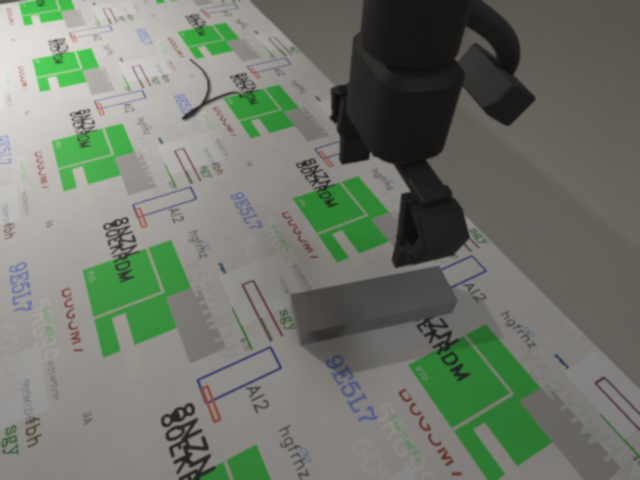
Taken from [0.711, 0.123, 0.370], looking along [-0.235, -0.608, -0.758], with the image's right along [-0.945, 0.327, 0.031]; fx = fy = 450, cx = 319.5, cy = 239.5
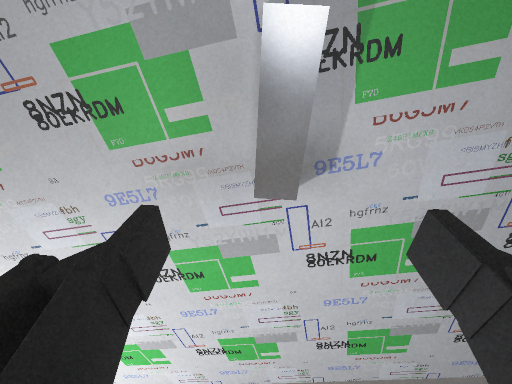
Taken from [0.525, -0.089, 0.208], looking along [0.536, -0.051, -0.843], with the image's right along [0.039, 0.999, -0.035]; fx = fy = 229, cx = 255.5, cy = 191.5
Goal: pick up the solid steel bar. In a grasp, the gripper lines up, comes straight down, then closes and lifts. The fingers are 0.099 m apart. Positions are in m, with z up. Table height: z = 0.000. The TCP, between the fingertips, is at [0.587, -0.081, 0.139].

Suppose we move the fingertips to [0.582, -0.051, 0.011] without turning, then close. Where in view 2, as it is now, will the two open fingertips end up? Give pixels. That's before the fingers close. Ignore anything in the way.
[252, 123] and [369, 124]

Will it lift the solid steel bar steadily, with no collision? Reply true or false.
true
